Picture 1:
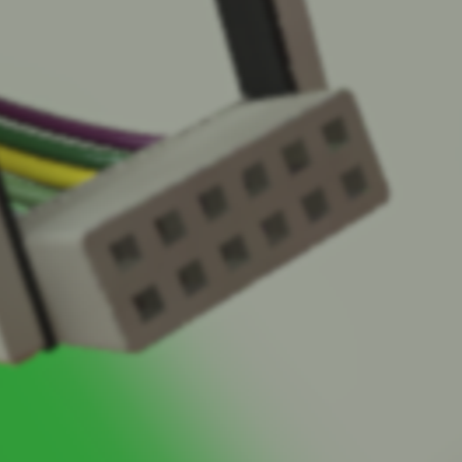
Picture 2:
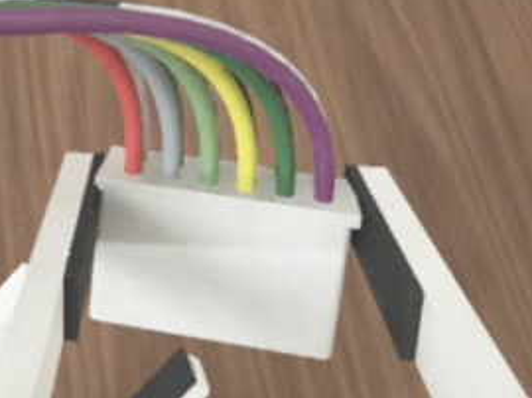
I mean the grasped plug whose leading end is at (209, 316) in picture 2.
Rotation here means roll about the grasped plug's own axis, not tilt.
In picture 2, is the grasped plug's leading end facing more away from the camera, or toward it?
Away
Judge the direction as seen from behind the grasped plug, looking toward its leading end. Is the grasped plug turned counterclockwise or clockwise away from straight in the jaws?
Clockwise
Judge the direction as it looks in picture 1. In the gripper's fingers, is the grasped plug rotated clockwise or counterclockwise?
Counterclockwise
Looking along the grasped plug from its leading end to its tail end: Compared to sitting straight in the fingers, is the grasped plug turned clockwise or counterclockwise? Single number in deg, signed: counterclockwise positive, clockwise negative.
6
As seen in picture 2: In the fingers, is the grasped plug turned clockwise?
Yes
